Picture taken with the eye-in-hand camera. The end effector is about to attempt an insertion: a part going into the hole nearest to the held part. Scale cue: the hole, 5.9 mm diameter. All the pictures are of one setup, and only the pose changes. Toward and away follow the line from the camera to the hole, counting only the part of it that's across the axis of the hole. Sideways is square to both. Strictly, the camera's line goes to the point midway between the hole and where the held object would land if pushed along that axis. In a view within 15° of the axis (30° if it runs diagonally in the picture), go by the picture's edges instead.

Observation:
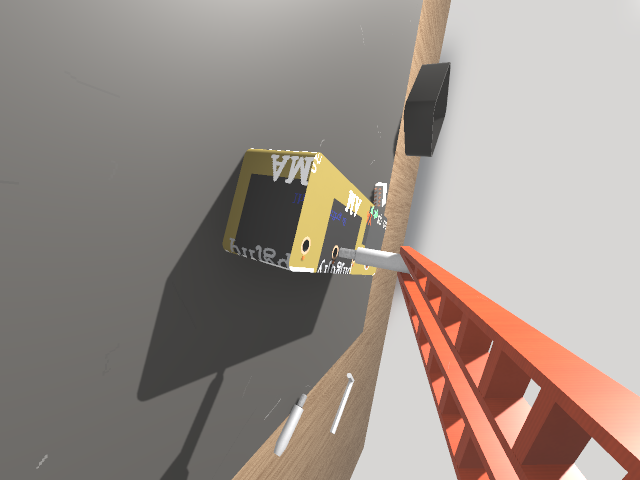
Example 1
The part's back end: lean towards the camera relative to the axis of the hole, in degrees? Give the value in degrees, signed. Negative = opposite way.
-7
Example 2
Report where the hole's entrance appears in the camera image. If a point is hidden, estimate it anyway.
(335, 252)
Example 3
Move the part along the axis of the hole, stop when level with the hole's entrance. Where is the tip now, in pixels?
(336, 251)

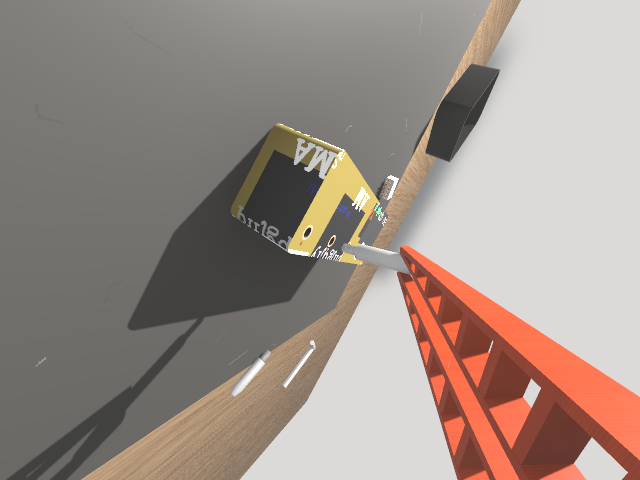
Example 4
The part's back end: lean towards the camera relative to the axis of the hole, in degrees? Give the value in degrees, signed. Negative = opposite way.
9
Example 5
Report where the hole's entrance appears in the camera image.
(331, 241)
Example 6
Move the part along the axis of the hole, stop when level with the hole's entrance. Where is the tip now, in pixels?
(332, 241)

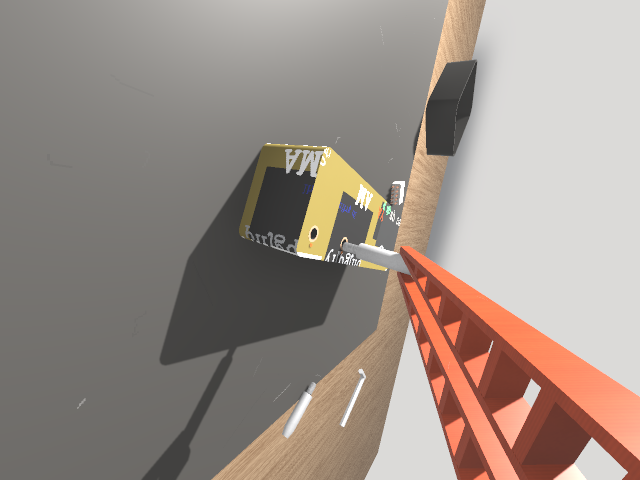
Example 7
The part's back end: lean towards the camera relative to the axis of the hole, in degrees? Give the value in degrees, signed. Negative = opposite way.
1
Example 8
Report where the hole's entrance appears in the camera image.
(343, 243)
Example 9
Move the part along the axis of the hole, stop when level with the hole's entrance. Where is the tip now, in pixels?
(343, 245)

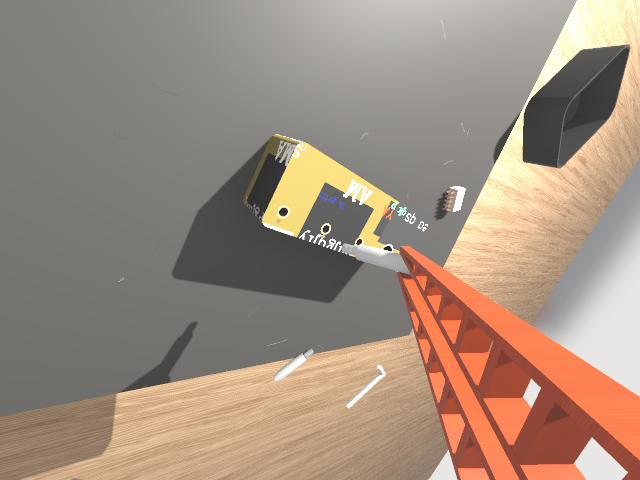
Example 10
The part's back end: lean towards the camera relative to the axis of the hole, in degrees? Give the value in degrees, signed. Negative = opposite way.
-17
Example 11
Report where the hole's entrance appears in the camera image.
(325, 229)
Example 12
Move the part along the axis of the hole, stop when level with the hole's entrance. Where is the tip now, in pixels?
(320, 230)

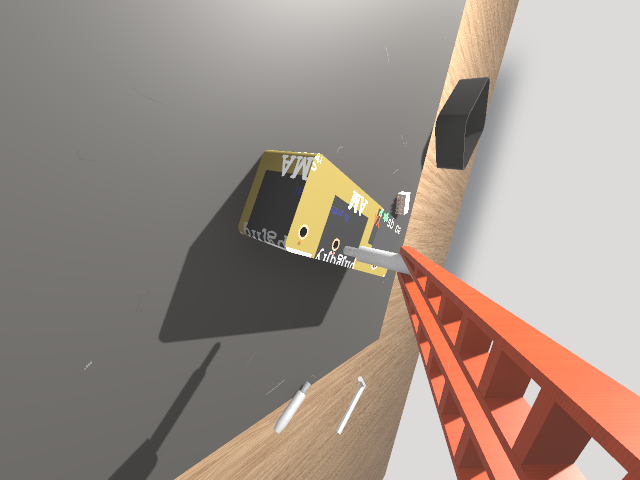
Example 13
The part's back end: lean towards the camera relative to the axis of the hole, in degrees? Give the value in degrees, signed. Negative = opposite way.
1
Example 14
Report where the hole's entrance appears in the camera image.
(335, 244)
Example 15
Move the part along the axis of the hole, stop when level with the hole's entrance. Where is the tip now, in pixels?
(332, 246)

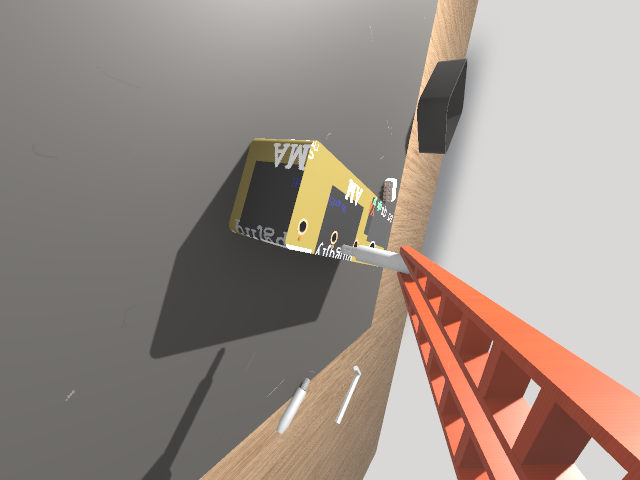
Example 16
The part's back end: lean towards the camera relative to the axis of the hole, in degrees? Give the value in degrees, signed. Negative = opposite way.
-2
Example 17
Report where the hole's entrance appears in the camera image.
(334, 237)
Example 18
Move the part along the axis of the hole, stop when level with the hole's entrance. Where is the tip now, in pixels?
(331, 246)

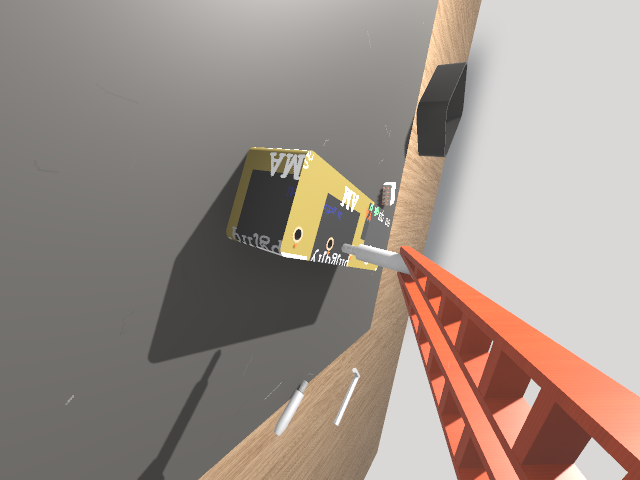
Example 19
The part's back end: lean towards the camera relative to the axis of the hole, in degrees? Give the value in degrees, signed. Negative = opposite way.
0
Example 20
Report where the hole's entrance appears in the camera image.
(330, 244)
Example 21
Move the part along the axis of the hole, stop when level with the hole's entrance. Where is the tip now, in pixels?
(330, 244)

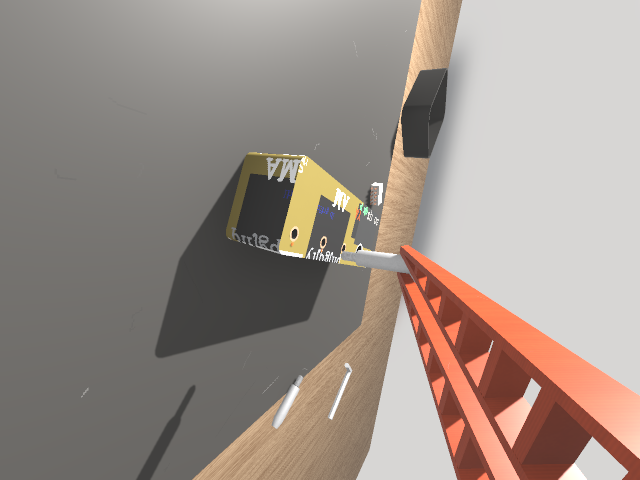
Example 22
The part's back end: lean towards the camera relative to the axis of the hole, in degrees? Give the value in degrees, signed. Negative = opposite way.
4
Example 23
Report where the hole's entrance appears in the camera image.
(323, 242)
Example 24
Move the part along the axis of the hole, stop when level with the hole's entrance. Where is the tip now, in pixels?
(316, 248)
